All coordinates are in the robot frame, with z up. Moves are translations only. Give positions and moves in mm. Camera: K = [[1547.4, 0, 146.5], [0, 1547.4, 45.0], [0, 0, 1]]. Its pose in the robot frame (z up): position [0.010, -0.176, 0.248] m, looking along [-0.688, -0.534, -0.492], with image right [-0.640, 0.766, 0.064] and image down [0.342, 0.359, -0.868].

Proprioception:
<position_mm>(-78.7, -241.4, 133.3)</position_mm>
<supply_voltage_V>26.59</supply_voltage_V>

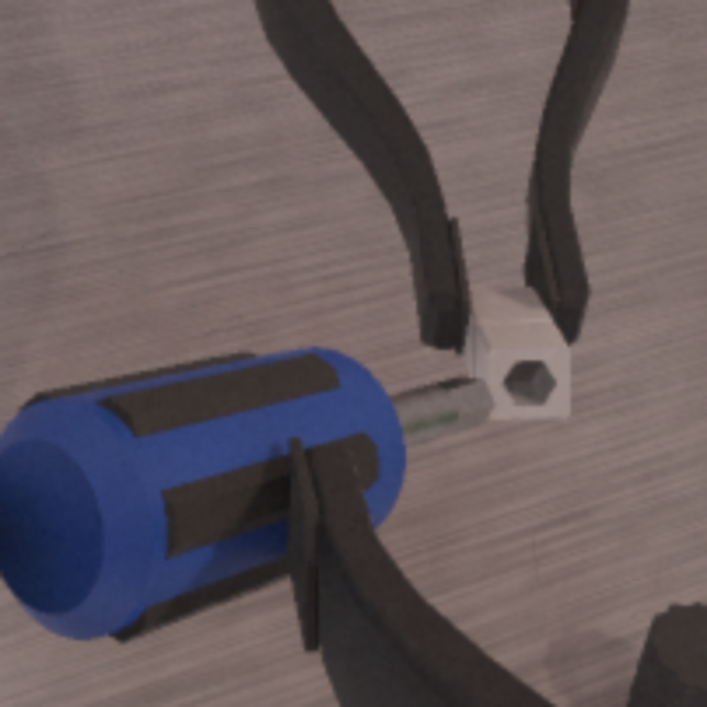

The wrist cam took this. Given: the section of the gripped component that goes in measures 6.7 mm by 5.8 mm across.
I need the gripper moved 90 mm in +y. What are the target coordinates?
(-78.7, -151.4, 133.3)
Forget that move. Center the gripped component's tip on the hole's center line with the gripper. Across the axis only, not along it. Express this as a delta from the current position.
(-4.9, 6.1, 1.1)
